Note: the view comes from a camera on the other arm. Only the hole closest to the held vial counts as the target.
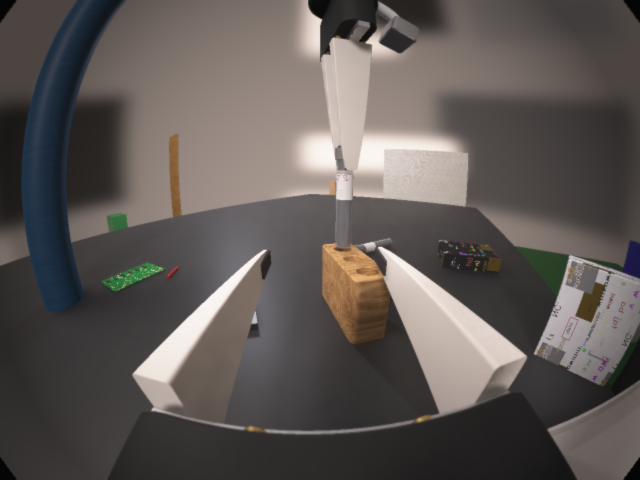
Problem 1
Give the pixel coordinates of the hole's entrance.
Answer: (342, 248)

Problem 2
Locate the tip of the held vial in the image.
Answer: (343, 246)

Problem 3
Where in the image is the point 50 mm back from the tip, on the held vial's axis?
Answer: (344, 194)

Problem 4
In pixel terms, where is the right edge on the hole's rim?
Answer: (351, 248)

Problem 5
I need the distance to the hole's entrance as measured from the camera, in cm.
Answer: 24.1 cm

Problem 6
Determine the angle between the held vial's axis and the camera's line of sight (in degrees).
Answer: 72°

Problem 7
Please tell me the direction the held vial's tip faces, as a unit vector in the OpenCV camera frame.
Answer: [0.00, 0.96, 0.29]

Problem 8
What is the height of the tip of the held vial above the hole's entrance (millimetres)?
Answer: 4.2 mm

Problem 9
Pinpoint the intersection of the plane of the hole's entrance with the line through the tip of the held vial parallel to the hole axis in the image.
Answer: (342, 250)

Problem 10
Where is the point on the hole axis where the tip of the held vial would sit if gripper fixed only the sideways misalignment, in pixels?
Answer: (342, 244)

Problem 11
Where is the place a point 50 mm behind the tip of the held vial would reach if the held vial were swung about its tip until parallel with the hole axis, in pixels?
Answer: (344, 194)

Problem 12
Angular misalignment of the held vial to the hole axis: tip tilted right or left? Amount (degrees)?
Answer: 0°

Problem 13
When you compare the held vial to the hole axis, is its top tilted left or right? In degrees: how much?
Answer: 0°

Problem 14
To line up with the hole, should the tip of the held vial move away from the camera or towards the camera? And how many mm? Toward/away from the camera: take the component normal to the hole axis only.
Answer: Can't tell exactly from this view: probably between 6.0 mm towards and 9.0 mm away. I'd look again from closer, or from another side.
